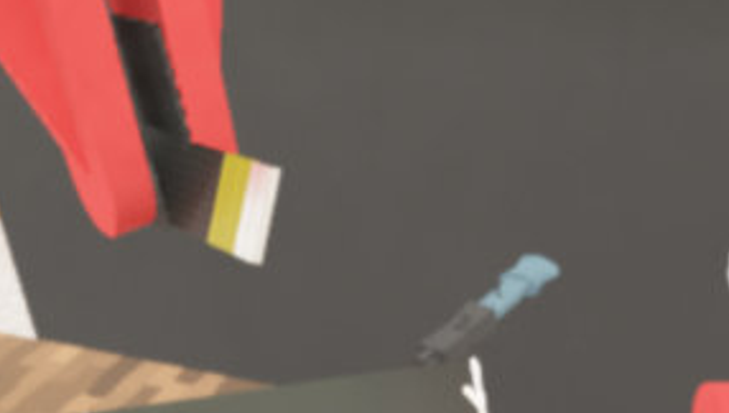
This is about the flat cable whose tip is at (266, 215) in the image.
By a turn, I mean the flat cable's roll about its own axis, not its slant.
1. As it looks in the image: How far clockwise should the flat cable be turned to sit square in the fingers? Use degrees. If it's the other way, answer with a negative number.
-29
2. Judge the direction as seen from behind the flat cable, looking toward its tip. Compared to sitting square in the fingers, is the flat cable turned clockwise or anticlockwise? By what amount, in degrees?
anticlockwise, 29 deg
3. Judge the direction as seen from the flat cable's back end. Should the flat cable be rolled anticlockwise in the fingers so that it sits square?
no
